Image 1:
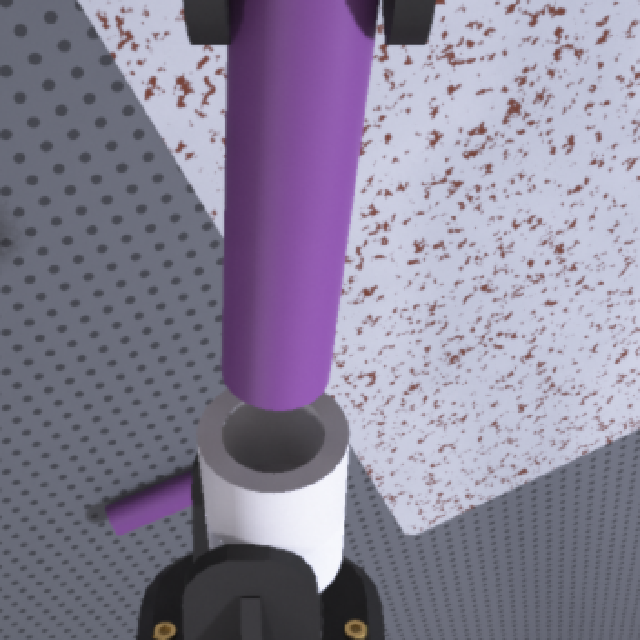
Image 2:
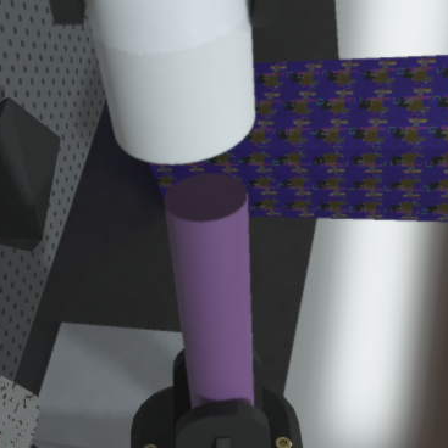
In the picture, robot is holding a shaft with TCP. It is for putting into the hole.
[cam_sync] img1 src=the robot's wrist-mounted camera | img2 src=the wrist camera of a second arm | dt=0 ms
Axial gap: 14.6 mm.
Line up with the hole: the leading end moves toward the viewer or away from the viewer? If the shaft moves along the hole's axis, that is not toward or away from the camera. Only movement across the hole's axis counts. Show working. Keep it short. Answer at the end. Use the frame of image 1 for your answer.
Image 1: leading end at [275, 371], hole at [273, 432]
Image 2: leading end at [205, 196], hole at [184, 120]
Let g be the gap along the axis, d the offset away from image 1's camera, and s the offset to the right in image 1
s ≈ 0.5 mm
In image 1 it looks 8.1 mm out along the axis: 0.66 g + 0.75 d = 8.1
In image 2 it looks 12.7 mm out along the axis: 0.85 g - 0.03 d + 0.53 s = 12.7
Solving: g = 14.6 mm, d = -2.0 mm
Answer: away
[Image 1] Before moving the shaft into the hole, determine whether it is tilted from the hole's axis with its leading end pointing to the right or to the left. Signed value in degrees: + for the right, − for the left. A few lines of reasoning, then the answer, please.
Leading end at [275, 371]
30 mm back along its center line: [291, 169]
If it were straight, that would be at [271, 173]
The difference has a component of 19.6 px to the right
At about 9.15 px/mm, that's 19.6 / 9.15 = 2.1 mm
Its back end leans asin(2.1 / 30) = 4° that way, so its leading end points to the left
Answer: -4
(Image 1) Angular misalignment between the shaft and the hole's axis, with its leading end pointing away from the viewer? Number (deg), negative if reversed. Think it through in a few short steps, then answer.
If it were straight, the shaft would be seen about 45° from end-on
It's seen about 46° from end-on
Its back end leans 46 - 45 = 1° away from the viewer, so its leading end points toward the viewer
Answer: -1
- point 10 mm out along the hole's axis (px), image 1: [272, 384]
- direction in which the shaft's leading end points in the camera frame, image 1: [-0.08, 0.56, 0.82]
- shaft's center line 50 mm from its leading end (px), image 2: [221, 387]
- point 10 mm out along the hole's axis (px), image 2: [191, 174]
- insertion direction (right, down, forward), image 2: [-0.13, -0.58, -0.80]
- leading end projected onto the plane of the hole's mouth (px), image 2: [196, 120]
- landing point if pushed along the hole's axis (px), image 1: [277, 443]
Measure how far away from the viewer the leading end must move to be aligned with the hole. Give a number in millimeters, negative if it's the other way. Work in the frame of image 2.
0.6
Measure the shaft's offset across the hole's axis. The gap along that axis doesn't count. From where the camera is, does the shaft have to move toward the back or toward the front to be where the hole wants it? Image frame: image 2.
back
